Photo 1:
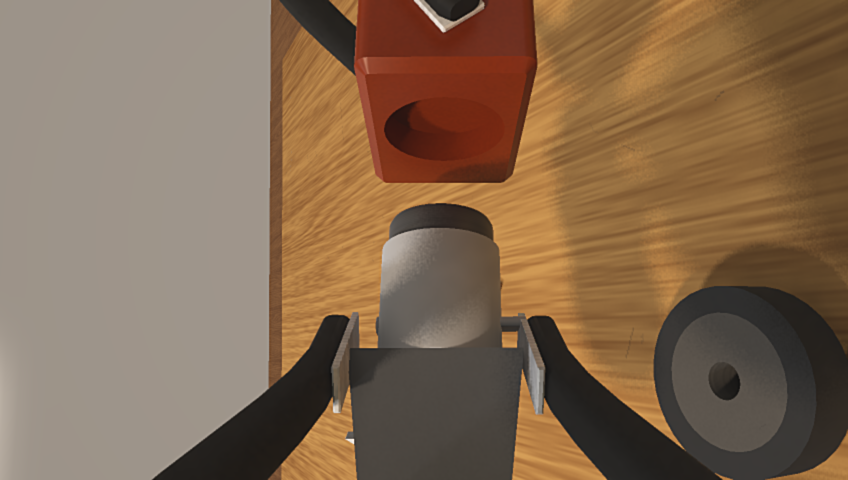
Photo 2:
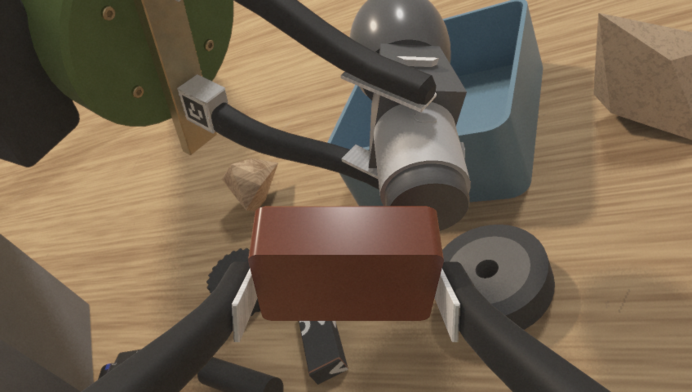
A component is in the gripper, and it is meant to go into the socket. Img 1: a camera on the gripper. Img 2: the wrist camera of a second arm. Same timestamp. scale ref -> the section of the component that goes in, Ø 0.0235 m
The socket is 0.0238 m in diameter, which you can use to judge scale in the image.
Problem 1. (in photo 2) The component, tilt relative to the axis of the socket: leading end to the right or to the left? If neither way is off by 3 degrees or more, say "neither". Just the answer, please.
neither
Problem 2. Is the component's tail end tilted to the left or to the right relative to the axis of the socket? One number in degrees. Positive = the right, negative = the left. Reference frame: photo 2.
-2
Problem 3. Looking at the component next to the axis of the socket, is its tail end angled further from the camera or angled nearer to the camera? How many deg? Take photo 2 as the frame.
1 degree nearer
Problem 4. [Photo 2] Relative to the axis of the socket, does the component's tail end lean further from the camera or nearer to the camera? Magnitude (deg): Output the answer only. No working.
1 degree nearer
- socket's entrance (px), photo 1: (444, 131)
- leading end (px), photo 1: (441, 225)
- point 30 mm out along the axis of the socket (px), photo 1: (444, 276)
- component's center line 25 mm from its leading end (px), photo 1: (439, 332)
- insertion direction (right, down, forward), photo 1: [0.01, -0.93, 0.37]
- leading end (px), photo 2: (428, 209)
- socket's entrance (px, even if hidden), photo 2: (339, 238)
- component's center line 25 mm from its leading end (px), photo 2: (416, 147)
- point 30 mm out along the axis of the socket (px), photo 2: (340, 159)
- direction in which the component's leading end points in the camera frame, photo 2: [0.04, 0.76, -0.65]
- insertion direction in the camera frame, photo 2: [0.00, 0.76, -0.66]
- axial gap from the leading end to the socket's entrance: 9.6 mm
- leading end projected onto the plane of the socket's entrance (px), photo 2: (432, 237)
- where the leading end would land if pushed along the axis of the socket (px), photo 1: (441, 187)
